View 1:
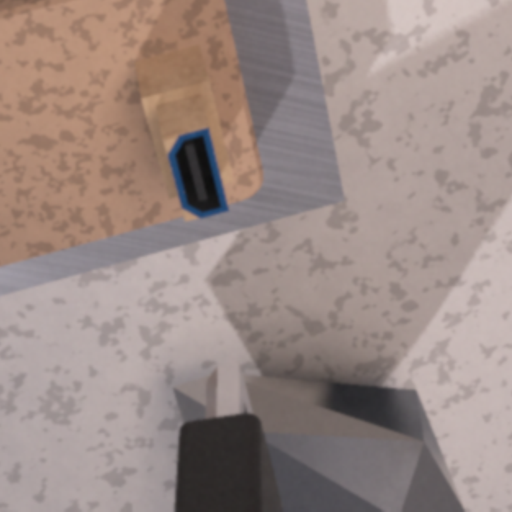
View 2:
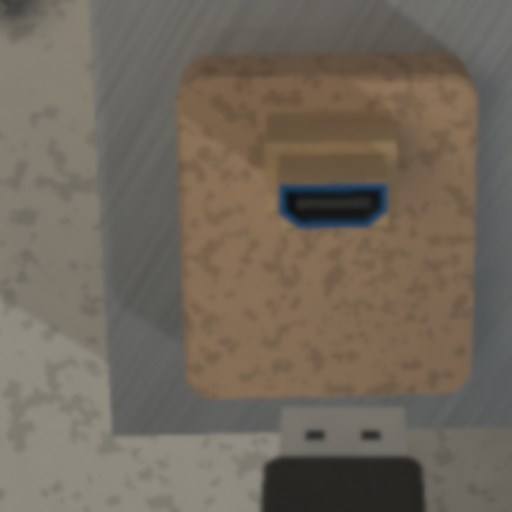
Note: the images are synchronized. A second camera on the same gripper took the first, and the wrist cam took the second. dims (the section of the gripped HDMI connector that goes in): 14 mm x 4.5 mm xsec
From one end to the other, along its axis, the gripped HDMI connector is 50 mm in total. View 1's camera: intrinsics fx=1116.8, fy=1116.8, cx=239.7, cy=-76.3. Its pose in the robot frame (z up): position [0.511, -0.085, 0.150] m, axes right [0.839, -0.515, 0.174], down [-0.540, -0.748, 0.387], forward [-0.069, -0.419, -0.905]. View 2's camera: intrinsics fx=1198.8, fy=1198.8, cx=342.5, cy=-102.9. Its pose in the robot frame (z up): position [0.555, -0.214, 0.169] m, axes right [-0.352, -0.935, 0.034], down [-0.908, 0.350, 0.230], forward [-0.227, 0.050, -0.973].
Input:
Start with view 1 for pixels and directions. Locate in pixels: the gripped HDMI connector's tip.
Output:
(232, 405)
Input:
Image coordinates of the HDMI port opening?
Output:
(197, 175)
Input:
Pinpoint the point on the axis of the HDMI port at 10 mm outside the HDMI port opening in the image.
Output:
(206, 214)
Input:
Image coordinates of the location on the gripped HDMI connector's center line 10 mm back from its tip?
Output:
(232, 474)
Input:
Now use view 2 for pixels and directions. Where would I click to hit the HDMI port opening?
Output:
(333, 205)
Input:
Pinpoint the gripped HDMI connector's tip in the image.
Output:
(343, 419)
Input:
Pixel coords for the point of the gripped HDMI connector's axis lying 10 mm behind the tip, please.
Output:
(343, 493)
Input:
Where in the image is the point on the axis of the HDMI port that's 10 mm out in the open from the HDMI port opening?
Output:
(334, 239)
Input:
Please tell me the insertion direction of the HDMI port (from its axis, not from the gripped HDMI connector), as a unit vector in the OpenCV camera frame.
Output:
[-0.03, -0.23, 0.97]
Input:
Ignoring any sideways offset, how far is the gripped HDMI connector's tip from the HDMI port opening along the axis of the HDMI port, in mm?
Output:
47 mm
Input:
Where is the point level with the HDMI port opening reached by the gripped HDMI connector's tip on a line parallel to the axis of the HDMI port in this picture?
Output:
(332, 219)
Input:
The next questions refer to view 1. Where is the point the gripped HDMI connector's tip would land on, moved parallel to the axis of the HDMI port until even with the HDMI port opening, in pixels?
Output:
(183, 179)
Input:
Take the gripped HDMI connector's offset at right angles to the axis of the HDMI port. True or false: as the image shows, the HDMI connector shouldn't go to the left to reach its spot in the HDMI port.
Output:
True
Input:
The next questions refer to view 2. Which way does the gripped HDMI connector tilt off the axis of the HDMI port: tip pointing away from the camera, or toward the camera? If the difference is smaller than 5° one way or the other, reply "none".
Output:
Toward
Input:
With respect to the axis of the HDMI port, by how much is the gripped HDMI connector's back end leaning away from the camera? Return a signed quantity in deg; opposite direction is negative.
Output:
+10
